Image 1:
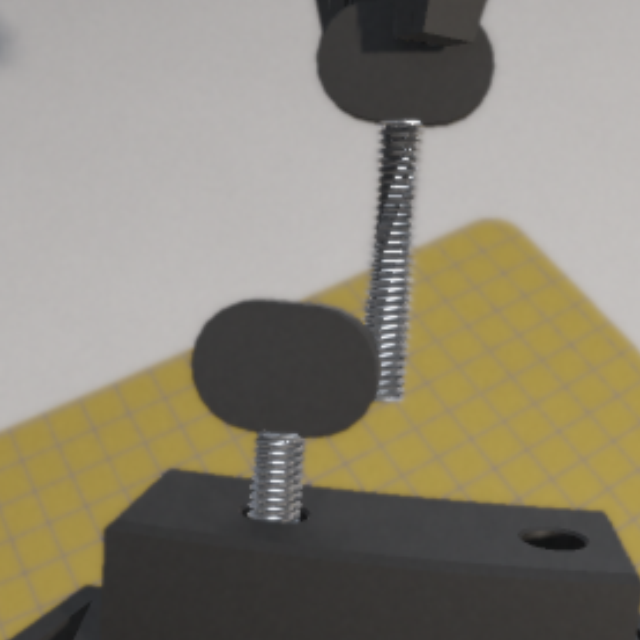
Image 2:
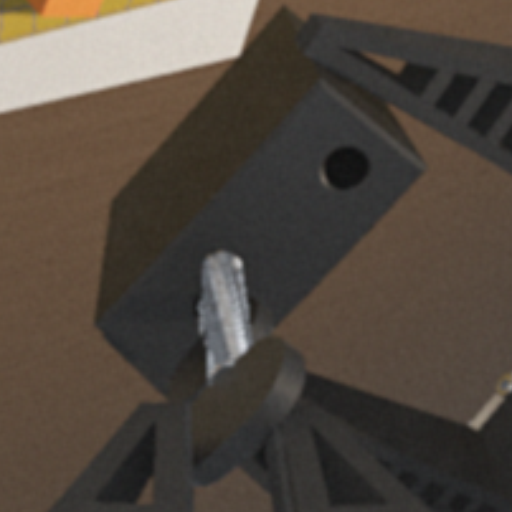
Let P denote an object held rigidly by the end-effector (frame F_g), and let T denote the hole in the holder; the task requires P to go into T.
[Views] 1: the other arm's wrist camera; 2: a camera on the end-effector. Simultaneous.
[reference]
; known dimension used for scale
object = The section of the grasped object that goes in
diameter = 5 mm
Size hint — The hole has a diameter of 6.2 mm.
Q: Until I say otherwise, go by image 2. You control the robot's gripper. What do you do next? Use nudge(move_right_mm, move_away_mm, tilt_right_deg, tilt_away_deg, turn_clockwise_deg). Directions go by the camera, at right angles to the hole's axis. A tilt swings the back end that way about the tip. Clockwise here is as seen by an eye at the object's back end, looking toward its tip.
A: nudge(18.7, -4.5, 0, 0, 0)
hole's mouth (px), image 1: (553, 538)
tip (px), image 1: (379, 397)
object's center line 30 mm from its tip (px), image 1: (403, 91)
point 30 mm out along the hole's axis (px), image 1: (589, 214)
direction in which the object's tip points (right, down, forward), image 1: [-0.07, 1.00, 0.03]
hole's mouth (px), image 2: (345, 169)
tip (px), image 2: (221, 268)
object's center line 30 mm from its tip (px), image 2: (234, 397)
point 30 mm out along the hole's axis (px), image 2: (388, 267)
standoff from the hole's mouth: 0.0106 m
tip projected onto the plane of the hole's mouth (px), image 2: (218, 234)
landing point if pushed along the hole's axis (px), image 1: (369, 500)
